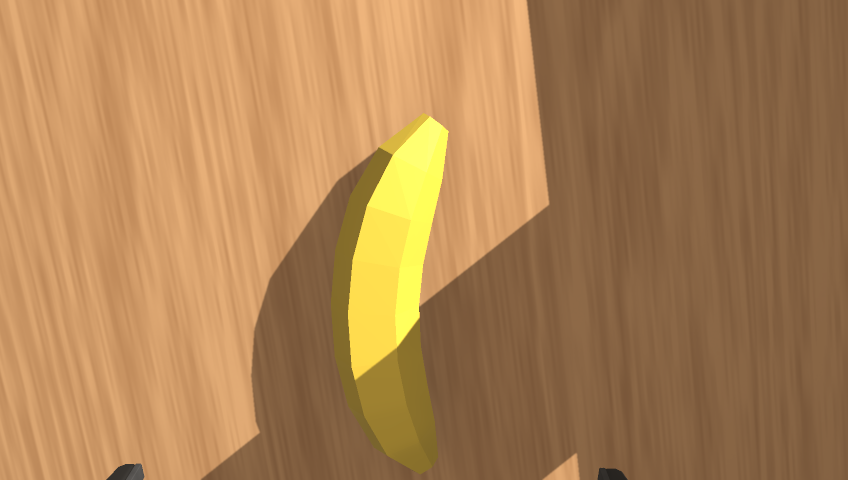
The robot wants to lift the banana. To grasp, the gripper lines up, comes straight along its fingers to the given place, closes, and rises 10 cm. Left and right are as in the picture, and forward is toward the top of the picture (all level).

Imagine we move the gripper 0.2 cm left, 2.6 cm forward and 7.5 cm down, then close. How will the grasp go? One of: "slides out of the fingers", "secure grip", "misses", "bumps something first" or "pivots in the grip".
secure grip

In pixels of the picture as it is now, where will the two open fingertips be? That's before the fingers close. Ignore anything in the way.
(236, 287) and (530, 290)

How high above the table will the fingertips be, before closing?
0.6 cm
